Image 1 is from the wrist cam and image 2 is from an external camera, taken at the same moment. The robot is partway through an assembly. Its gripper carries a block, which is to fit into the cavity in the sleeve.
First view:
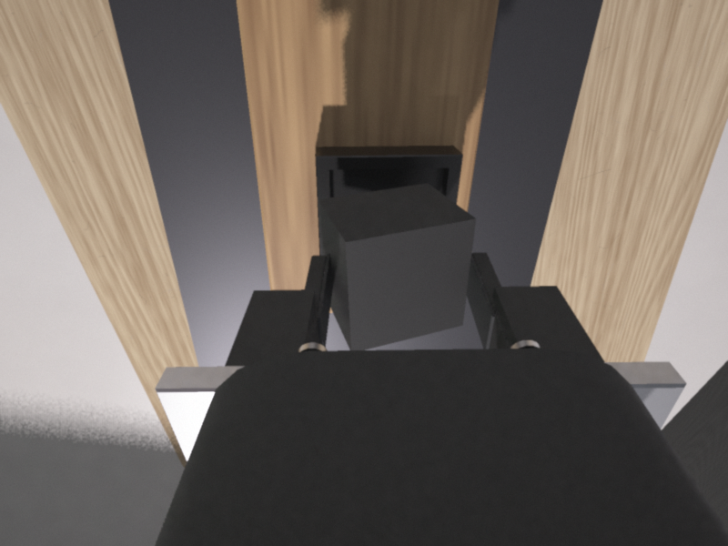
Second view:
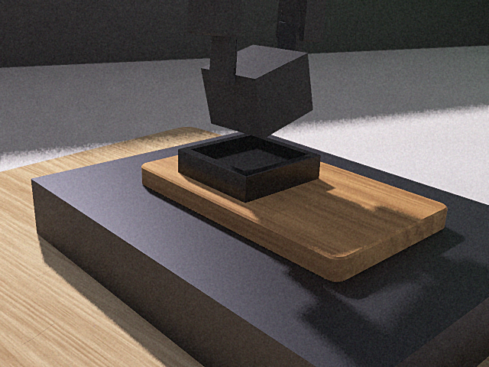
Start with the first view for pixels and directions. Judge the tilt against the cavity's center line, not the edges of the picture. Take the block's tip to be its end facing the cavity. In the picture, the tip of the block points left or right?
left
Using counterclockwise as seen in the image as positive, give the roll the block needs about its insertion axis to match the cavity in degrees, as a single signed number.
-2
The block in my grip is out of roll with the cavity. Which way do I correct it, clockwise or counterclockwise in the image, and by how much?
Clockwise, by 2°.
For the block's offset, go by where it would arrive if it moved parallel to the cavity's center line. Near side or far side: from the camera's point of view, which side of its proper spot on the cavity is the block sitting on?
Near side
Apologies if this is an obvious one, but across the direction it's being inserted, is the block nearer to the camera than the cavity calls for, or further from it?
nearer
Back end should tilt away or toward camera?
toward
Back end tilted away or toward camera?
away
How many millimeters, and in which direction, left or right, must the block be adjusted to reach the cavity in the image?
5.7 mm, right
